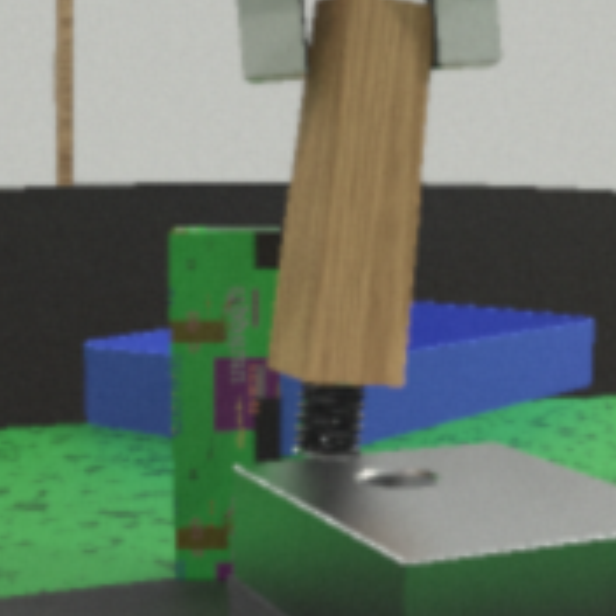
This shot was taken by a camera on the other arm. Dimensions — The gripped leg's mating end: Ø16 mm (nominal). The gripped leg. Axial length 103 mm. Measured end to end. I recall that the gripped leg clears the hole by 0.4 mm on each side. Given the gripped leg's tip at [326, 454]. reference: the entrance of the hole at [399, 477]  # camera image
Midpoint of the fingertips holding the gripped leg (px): [371, 72]
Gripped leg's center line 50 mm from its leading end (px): [349, 234]
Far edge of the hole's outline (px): [398, 469]
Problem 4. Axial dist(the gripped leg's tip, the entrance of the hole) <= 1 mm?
Yes
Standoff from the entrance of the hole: 1 mm
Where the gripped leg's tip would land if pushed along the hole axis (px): [326, 458]
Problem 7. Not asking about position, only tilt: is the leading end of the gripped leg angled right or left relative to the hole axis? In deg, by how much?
Left, 5°
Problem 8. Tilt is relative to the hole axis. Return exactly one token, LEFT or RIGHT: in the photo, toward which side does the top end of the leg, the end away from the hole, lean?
RIGHT
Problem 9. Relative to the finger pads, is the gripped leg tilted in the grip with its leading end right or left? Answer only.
Left
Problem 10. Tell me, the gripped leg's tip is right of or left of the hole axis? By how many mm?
Left, 16 mm
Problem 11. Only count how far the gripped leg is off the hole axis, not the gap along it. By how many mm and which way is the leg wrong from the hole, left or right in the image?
16 mm left
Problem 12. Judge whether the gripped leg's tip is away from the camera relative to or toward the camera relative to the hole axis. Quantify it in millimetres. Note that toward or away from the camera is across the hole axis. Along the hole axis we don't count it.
Hard to tell from this view: somewhere between 7 mm away and 22 mm away. I'd look again from closer, or from another side.
